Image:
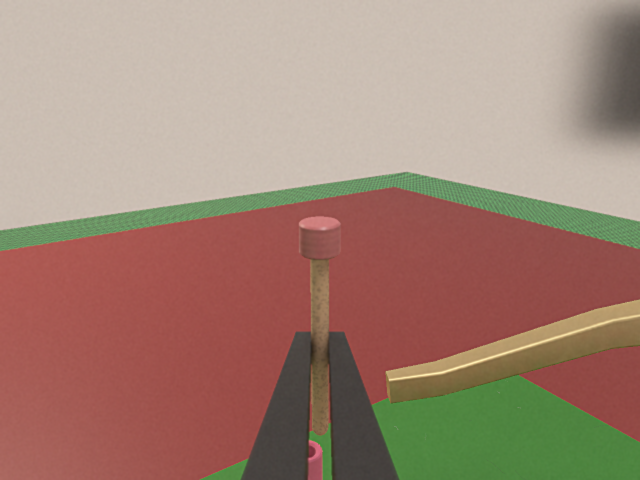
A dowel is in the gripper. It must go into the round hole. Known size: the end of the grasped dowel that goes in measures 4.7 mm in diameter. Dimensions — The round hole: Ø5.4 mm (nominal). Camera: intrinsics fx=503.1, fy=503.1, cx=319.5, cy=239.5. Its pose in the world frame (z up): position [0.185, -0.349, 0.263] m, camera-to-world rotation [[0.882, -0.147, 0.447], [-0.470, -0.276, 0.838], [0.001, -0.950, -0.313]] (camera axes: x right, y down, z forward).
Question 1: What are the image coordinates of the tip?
(320, 433)
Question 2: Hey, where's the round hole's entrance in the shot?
(306, 450)
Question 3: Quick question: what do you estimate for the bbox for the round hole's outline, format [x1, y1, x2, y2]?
[297, 443, 316, 456]
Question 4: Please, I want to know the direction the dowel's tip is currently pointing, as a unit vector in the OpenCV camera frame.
[0.00, 0.95, 0.32]
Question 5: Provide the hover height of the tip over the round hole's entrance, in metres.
0.0045
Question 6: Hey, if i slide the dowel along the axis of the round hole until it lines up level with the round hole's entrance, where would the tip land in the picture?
(320, 446)
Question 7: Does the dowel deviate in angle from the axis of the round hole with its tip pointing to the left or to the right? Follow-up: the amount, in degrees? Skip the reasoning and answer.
0°
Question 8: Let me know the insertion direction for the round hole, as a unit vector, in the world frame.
[0.00, 0.00, -1.00]
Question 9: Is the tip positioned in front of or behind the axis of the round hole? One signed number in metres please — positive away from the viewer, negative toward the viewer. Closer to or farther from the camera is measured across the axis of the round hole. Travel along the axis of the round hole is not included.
0.0016
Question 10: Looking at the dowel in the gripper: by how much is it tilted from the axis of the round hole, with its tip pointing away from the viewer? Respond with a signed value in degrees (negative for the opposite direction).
0
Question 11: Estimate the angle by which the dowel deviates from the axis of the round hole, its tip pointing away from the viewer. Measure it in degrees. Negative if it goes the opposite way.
0
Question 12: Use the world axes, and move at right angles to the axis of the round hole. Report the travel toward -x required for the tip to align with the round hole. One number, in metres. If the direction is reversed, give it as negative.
0.0042
